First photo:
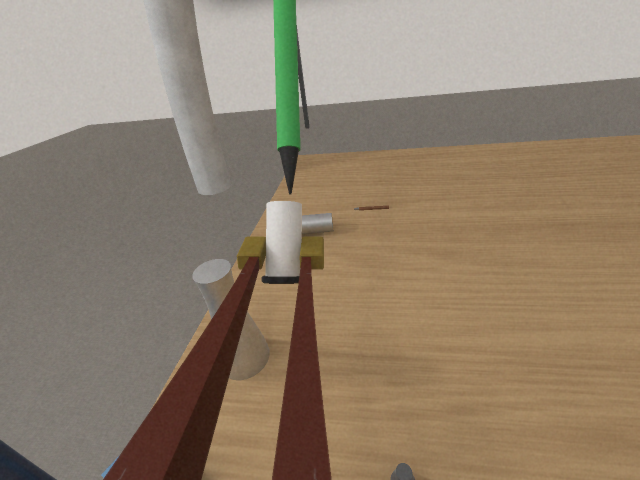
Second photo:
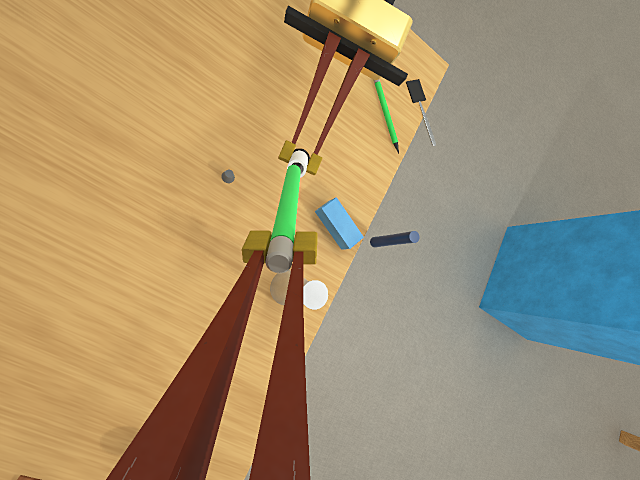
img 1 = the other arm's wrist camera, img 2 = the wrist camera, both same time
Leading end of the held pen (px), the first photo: (290, 194)
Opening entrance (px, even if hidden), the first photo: (284, 204)
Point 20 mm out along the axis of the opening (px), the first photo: (284, 158)
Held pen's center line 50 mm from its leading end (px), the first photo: (286, 78)
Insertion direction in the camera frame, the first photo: [0.00, 1.00, -0.10]
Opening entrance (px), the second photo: (296, 169)
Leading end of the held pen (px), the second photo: (294, 164)
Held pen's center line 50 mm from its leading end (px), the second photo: (291, 185)
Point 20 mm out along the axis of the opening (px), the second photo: (294, 176)
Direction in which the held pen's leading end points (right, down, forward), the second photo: [-0.03, -0.46, 0.89]
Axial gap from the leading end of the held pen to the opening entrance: 3.5 mm
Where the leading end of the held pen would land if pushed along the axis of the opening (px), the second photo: (295, 163)
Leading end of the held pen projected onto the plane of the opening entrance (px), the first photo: (290, 202)

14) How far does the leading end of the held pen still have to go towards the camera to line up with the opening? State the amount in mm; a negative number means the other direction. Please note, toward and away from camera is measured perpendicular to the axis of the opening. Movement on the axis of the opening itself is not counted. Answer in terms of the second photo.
-4.0

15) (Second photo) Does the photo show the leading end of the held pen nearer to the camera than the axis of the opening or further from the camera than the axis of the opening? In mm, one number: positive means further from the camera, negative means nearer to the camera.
-4.0

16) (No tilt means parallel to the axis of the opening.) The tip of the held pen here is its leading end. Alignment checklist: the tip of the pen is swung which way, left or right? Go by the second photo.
left

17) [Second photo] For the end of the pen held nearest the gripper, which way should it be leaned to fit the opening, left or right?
left

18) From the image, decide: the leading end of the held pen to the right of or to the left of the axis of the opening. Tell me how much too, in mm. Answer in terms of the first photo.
Right, 2.4 mm

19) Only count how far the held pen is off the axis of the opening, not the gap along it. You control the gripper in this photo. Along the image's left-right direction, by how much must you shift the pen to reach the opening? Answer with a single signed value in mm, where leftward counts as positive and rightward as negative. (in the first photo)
+2.4 mm
